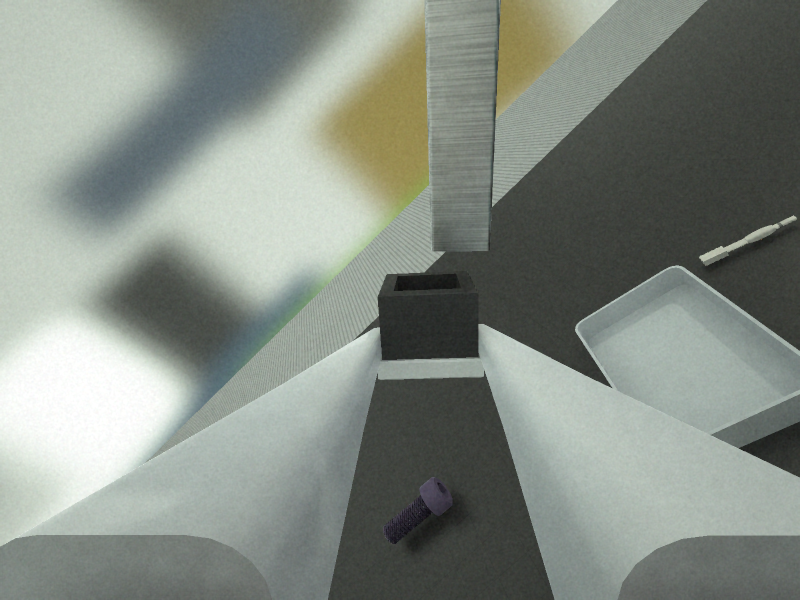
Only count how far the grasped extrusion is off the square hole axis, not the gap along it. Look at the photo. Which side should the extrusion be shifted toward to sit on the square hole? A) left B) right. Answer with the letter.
A

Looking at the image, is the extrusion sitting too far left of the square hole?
No

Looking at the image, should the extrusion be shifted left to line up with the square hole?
Yes

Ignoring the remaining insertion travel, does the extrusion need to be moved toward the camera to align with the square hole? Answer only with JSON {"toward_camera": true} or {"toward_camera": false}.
{"toward_camera": true}

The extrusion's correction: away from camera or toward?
Toward the camera.

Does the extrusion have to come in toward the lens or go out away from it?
in

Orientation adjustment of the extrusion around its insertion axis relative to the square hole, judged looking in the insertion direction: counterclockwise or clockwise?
counterclockwise

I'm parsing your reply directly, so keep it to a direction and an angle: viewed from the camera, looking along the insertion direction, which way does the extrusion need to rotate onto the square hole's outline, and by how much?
counterclockwise 5°

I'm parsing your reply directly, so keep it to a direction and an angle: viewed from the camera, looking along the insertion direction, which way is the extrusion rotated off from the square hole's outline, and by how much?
clockwise 5°

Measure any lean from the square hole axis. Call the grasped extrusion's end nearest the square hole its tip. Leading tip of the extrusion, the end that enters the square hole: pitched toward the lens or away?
Away
